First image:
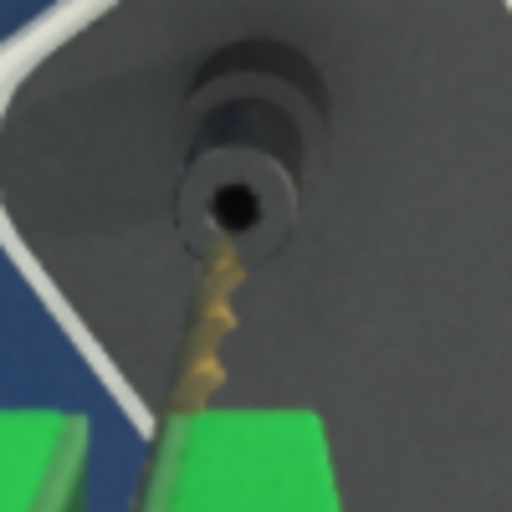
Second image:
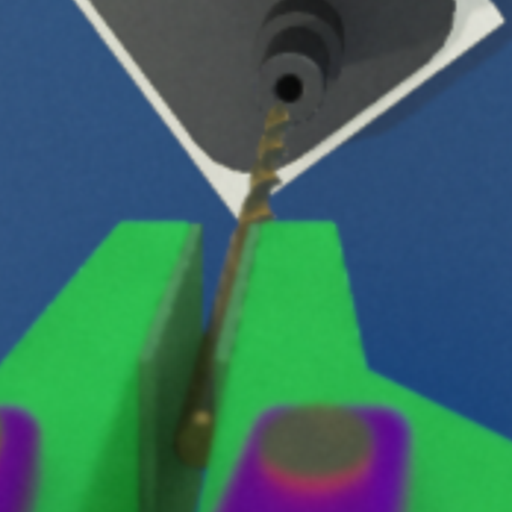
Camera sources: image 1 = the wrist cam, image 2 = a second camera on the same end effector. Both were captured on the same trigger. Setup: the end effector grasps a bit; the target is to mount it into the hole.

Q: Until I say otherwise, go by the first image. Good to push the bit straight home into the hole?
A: Yes. It's lined up and straight, so slide it straight in.
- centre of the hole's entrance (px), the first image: (234, 210)
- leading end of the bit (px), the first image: (225, 257)
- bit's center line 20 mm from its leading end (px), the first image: (196, 376)
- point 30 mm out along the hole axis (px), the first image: (195, 375)
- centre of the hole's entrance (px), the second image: (289, 89)
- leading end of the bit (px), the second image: (281, 115)
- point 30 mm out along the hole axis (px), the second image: (267, 179)
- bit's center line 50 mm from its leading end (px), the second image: (221, 358)
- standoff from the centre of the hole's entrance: 10.3 mm
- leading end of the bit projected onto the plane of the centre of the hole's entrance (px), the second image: (288, 89)
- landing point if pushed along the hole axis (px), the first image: (236, 210)
